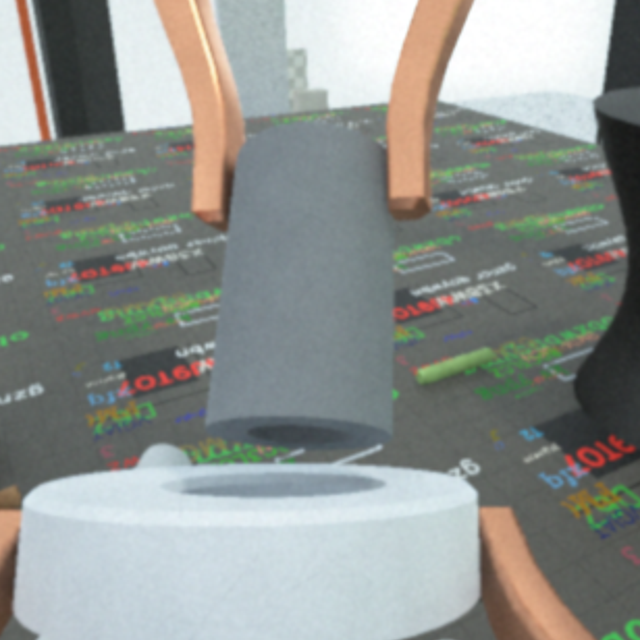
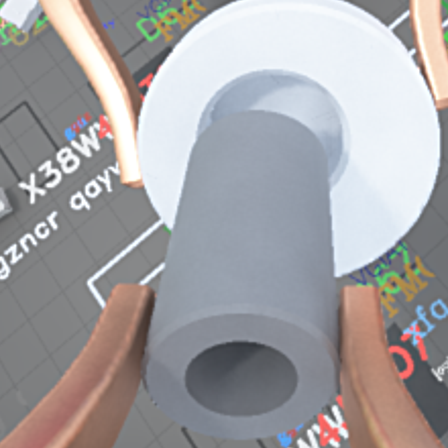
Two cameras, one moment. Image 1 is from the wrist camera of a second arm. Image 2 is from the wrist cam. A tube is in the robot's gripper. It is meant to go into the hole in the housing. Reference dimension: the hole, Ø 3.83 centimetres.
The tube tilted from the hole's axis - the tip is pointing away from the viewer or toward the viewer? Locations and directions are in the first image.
toward
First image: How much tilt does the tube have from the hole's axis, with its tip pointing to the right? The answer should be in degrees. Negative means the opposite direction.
-2.8
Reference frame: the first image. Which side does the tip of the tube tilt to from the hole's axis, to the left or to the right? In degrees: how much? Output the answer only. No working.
left, 2.8 deg
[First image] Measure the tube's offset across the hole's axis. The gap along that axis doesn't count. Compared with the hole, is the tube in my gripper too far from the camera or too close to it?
It's too far from the camera.
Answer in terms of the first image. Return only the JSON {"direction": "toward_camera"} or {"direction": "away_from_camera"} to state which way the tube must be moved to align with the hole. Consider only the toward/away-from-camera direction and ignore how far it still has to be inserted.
{"direction": "toward_camera"}
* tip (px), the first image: [299, 435]
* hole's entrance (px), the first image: [275, 483]
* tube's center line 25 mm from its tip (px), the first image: [307, 314]
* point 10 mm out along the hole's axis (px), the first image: [276, 429]
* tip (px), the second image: [258, 168]
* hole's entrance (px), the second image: [273, 143]
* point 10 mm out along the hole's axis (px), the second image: [271, 158]
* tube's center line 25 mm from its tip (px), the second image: [253, 236]
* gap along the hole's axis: 8.8 mm
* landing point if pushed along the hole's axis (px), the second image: [261, 155]
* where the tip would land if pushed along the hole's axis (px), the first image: [298, 481]
